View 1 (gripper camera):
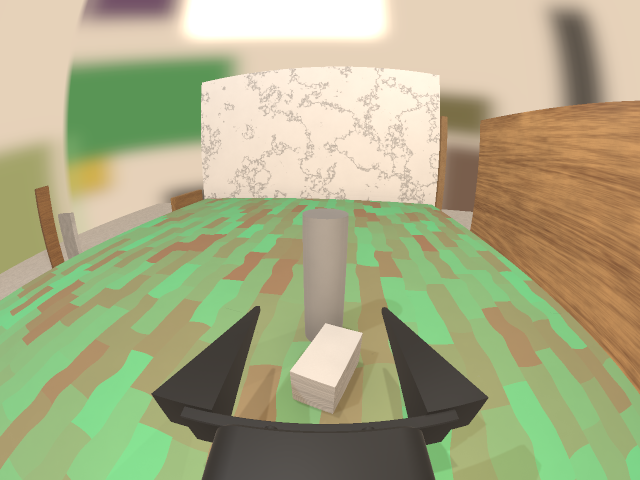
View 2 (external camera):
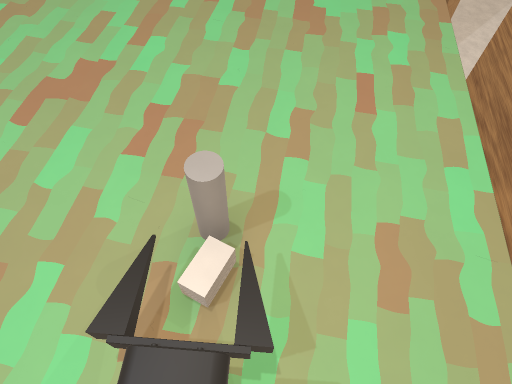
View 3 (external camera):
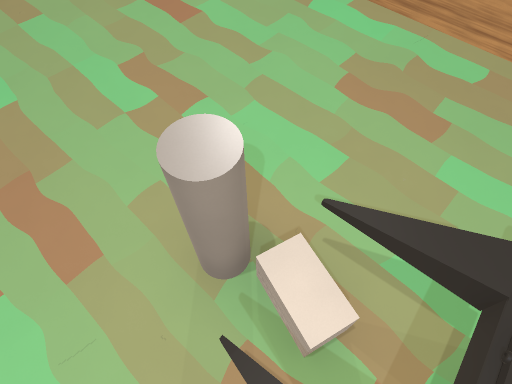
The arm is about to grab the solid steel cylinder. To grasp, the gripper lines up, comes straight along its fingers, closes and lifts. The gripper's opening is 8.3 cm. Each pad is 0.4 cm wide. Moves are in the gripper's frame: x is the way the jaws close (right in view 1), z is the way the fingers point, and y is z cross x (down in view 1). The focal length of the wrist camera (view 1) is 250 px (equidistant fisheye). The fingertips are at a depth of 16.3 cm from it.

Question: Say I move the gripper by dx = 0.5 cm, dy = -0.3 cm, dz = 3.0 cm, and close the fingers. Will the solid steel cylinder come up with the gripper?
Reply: No.

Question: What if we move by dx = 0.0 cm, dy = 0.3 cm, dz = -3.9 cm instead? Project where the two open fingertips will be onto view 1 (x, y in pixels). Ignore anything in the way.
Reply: (246, 350) and (393, 352)

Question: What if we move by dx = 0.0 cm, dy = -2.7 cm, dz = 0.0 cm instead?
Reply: (255, 273) and (386, 274)
